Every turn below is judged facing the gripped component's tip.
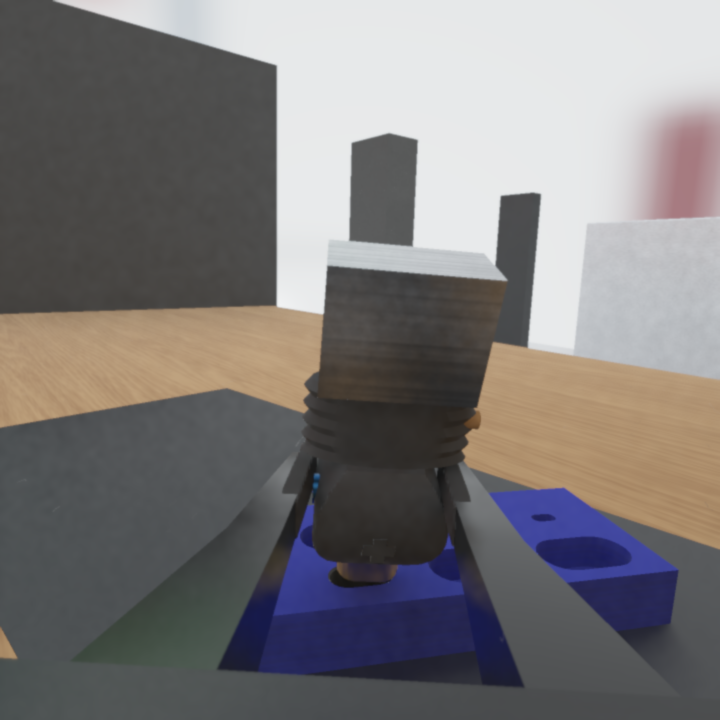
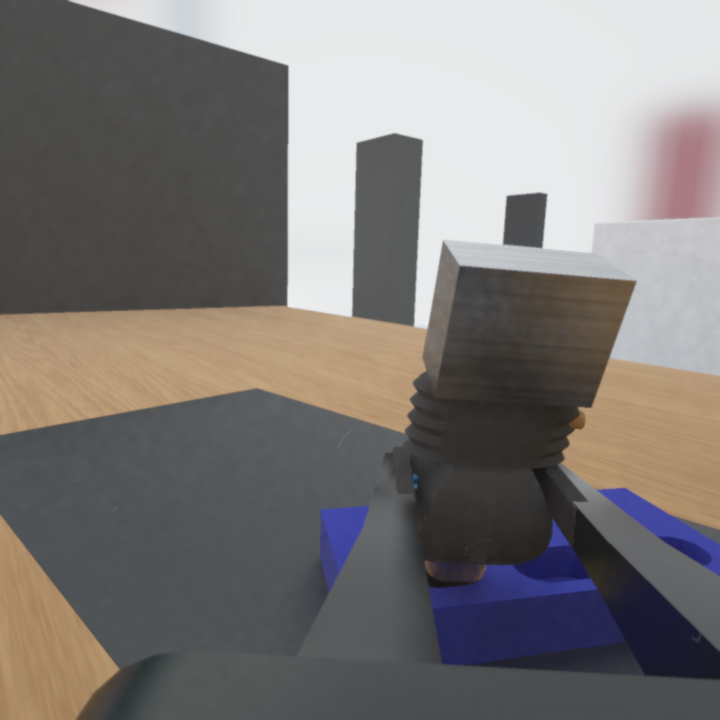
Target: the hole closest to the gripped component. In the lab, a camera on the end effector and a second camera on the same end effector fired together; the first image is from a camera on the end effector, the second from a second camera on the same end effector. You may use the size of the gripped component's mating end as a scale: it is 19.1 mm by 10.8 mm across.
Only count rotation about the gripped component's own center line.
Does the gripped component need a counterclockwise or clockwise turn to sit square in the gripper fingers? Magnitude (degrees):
counterclockwise, 4.9°
